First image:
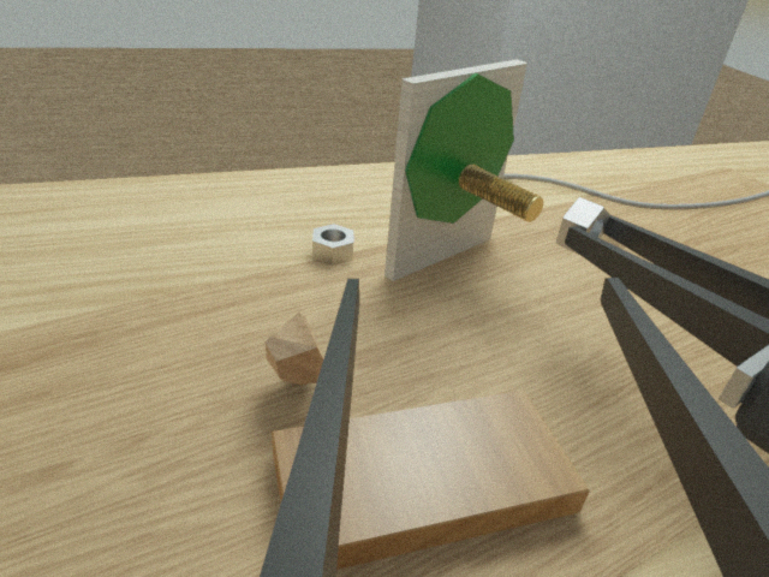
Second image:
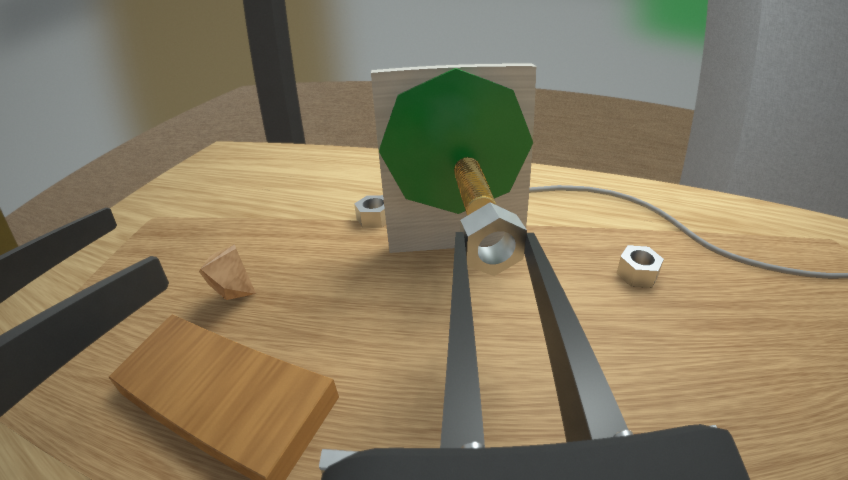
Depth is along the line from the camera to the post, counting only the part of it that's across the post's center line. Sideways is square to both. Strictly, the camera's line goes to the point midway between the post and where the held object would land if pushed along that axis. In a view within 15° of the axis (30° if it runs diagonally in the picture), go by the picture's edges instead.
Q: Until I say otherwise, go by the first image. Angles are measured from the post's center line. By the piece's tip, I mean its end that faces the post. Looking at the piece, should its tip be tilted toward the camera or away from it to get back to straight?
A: away
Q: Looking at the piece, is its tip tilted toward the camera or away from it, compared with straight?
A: toward
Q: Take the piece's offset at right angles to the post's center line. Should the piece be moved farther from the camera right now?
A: Yes
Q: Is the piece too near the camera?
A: Yes
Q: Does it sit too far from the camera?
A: No.
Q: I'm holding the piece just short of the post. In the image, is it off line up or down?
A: up
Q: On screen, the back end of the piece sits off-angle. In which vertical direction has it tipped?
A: Up
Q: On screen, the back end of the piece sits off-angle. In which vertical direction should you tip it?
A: Down
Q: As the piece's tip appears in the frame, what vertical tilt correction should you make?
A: Tip tilted up
